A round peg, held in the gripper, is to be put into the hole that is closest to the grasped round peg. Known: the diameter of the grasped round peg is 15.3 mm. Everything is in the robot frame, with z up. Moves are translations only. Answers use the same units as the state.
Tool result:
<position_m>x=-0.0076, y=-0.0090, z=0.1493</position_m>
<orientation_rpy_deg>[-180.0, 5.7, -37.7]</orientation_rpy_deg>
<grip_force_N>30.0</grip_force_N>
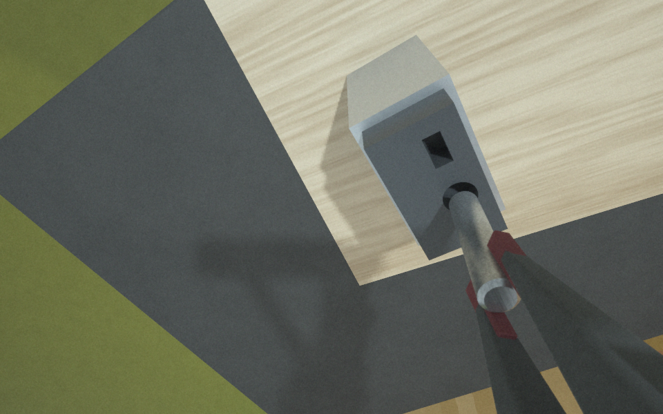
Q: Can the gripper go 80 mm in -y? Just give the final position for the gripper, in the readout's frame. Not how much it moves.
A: x=-0.0076, y=-0.0890, z=0.1493
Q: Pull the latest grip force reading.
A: 30.0 N
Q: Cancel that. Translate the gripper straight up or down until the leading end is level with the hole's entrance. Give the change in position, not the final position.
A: x=0.0000, y=0.0000, z=-0.0057
